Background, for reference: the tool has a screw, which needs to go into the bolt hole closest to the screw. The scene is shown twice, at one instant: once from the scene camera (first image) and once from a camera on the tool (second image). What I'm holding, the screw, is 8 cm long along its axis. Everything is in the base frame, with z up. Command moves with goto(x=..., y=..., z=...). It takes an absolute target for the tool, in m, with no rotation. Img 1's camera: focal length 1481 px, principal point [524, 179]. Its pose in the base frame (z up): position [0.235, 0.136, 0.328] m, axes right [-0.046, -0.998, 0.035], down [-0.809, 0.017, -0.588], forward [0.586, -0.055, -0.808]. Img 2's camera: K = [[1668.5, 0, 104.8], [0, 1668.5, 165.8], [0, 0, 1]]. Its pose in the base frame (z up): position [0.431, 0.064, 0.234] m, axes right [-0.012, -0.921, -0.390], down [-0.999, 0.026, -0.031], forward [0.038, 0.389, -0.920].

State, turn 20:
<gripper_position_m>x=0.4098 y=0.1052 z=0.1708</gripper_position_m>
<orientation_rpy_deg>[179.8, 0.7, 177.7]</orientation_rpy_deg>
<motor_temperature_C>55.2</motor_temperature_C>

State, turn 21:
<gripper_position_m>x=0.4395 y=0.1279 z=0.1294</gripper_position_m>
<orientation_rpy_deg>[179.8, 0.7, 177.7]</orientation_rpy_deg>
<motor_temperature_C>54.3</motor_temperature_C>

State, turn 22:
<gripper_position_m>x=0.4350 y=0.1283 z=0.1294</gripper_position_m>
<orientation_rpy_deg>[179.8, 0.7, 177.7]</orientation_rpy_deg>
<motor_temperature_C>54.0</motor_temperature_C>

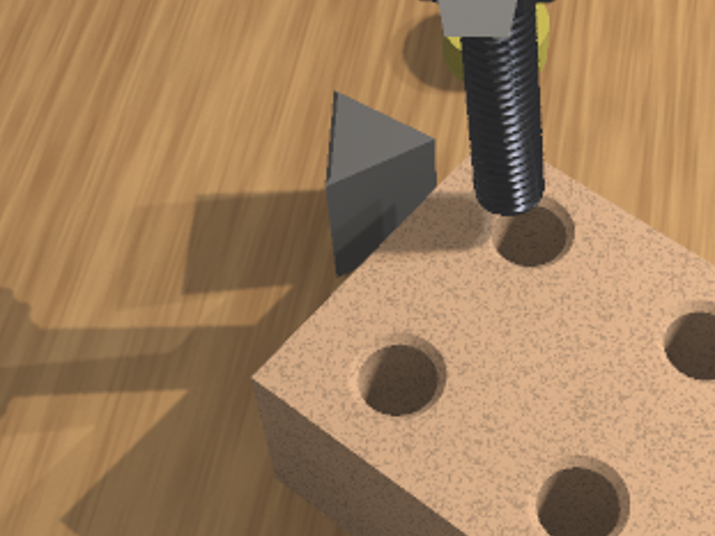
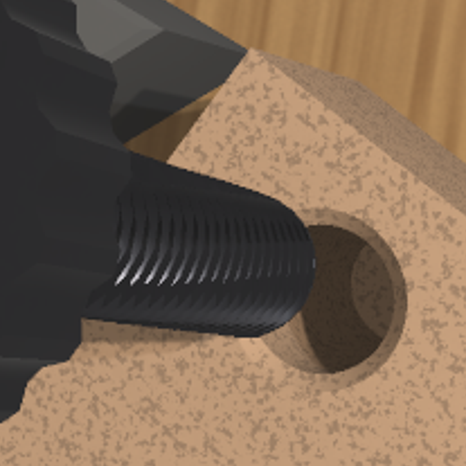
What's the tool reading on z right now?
0.1294
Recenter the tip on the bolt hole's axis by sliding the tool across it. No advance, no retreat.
goto(x=0.4309, y=0.1237, z=0.1294)
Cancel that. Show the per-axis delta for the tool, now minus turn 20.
x=0.0252 y=0.0231 z=-0.0414
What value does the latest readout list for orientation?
[179.8, 0.7, 177.7]
